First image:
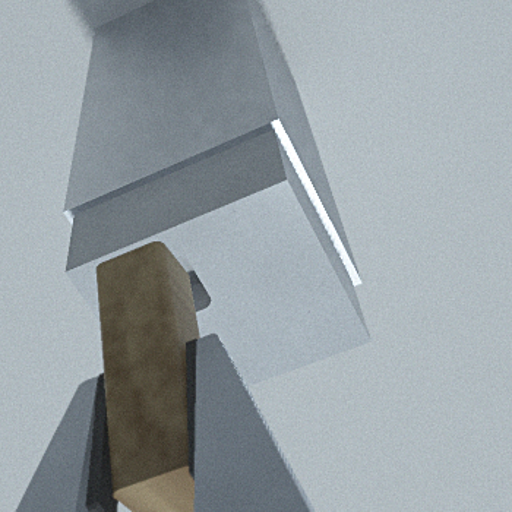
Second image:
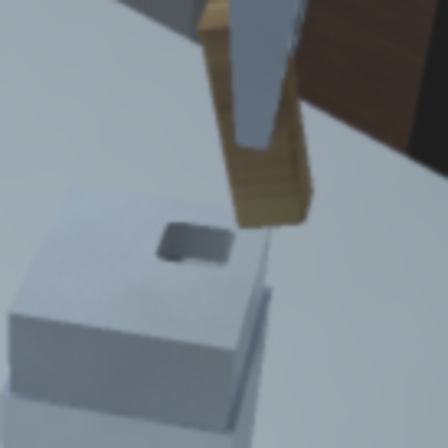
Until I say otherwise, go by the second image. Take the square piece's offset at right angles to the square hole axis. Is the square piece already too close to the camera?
Yes

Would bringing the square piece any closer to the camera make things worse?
Yes

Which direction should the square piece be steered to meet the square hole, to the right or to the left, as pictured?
It should be steered to the left.

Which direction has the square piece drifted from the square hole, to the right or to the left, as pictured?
It has drifted to the right.

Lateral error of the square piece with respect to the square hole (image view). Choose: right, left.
Right

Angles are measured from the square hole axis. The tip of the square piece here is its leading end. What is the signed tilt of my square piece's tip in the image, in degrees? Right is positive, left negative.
15°
